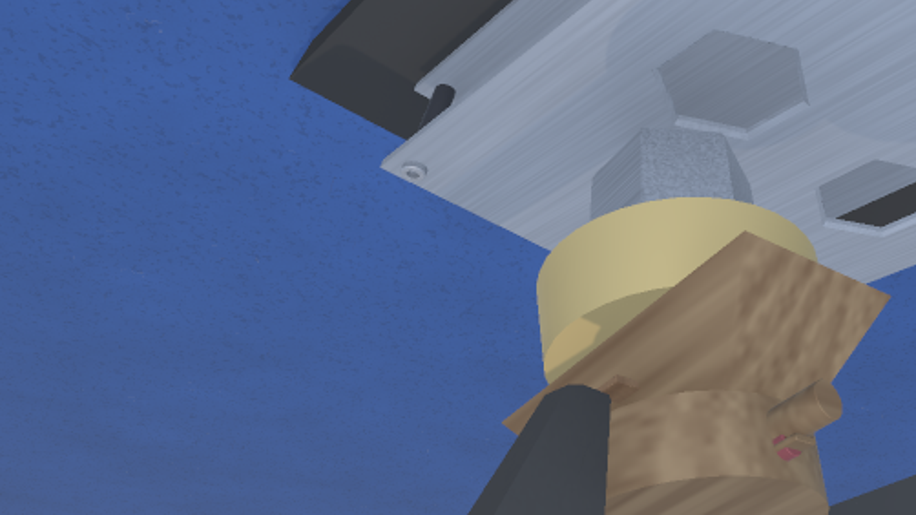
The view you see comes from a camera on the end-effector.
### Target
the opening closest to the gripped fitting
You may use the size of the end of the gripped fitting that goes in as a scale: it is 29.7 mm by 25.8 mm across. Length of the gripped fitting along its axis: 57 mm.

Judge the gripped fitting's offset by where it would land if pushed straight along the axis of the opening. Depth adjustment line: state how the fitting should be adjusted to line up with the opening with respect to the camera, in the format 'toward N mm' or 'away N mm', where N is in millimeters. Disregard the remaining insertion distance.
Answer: toward 7.7 mm

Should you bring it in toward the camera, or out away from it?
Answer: In toward the camera

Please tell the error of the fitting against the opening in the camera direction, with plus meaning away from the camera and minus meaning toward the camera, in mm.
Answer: +7.7 mm

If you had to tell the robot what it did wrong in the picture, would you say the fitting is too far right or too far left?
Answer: I'd say it's too far left.

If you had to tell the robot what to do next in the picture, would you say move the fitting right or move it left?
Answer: I'd say move it right.

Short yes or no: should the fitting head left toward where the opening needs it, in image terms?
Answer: No

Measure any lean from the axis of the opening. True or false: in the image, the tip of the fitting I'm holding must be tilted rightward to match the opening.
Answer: True

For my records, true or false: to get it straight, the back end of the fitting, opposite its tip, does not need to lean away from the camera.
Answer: False

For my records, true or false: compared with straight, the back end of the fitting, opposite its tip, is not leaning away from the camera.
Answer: True

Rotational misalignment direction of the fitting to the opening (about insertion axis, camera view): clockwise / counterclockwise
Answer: counterclockwise
